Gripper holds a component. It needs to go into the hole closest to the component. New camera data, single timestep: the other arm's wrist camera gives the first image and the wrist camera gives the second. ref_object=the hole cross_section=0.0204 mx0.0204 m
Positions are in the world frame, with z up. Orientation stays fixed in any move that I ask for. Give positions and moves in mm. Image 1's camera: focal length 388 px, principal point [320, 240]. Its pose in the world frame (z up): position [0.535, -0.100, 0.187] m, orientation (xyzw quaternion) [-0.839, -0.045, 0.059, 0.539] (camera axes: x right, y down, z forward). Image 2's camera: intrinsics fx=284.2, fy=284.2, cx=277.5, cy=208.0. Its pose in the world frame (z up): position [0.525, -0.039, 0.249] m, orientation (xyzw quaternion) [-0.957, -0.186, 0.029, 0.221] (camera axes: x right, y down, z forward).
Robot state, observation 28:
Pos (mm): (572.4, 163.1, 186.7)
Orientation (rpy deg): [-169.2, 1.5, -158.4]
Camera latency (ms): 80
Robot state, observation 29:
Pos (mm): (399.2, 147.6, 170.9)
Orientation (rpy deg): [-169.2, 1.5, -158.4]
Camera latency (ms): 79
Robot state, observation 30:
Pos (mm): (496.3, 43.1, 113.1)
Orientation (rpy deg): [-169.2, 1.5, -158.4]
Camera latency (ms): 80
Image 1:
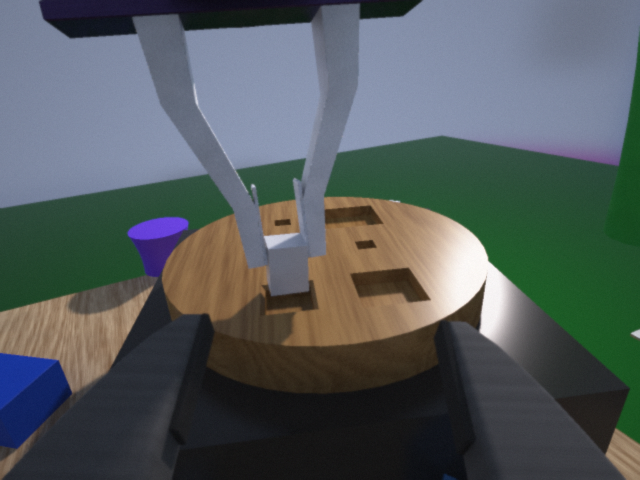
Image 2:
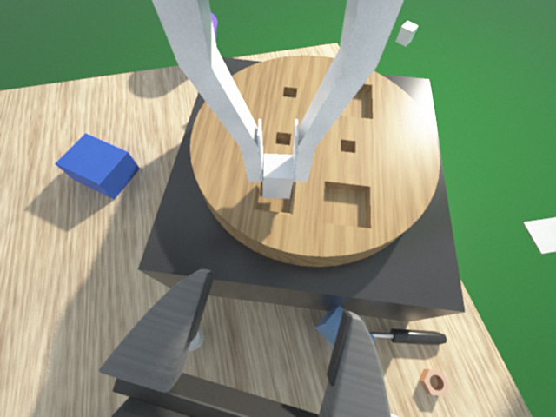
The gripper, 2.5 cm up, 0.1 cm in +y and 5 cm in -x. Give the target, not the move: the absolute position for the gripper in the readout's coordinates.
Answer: (446.3, 44.1, 138.1)

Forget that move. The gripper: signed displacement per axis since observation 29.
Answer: (97.1, -104.5, -57.8)
